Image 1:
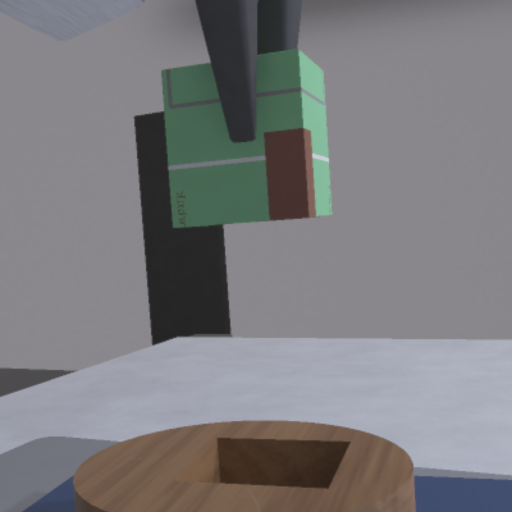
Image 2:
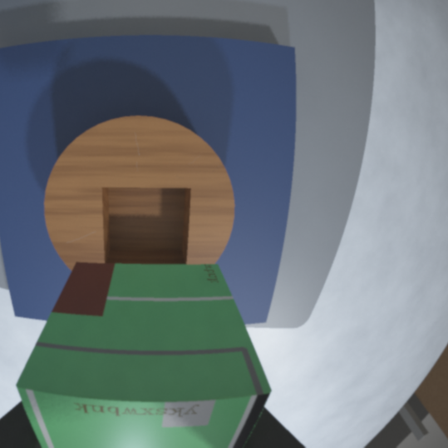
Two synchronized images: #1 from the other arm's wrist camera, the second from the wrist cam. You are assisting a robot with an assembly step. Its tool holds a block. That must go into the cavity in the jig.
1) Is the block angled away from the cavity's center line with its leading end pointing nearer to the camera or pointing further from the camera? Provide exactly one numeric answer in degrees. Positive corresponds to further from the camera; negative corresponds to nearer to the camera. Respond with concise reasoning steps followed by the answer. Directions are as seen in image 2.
Leading end at (145,320)
30 mm back along its center line: (143,394)
If it were straight, that would be at (143,394)
The difference has a component of 0.0 px nearer to the camera
At about 2.41 px/mm, that's 0.0 / 2.41 = 0.0 mm
Its back end leans asin(0.0 / 30) = 0° that way
So: 0
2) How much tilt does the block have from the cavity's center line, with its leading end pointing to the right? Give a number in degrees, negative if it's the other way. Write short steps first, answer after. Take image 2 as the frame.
Leading end at (145,320)
30 mm back along its center line: (143,394)
If it were straight, that would be at (143,394)
The difference has a component of 0.2 px to the right
At about 4.3 px/mm, that's 0.2 / 4.3 = 0.0 mm
Its back end leans asin(0.0 / 30) = 0° that way
So: 0
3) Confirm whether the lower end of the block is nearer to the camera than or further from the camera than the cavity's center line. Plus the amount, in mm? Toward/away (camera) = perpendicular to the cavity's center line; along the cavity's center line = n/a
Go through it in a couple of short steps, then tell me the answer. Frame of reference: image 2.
Image 2: leading end at (145,320), cavity at (146,229)
Image 1: leading end at (256,221), cavity at (266,460)
Let g be the gap along the axis, d the offset away from image 2's camera, and s the offset to the right in image 2
s ≈ 0.9 mm
In image 2 it looks 28.8 mm out along the axis: 0.35 g + 0.94 d - 0.01 s = 28.8
In image 1 it looks 73.3 mm out along the axis: 0.95 g - 0.08 d + 0.29 s = 73.3
Solving: g = 77.0 mm, d = 2.0 mm
So: Further, 2.0 mm
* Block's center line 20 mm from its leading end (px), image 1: (251,157)
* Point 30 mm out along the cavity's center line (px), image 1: (259,368)
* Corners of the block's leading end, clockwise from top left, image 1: (173,228), (213,224), (332,215), (309,218)
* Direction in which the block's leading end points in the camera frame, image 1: [0.08, 0.99, 0.08]
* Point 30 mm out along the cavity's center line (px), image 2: (145,253)
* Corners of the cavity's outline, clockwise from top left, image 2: (101,187), (191,188), (186,268), (104,266)
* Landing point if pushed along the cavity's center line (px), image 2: (147,232)
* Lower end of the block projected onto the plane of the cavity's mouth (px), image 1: (272,459)
